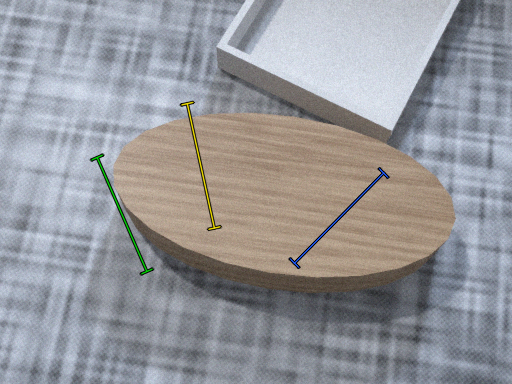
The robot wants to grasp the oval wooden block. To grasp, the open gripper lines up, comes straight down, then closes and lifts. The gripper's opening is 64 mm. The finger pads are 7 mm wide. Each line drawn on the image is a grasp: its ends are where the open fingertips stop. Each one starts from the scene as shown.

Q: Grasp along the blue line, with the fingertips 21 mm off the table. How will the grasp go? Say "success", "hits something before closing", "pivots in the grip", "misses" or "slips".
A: hits something before closing

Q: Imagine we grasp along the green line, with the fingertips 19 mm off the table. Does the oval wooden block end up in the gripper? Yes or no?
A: No
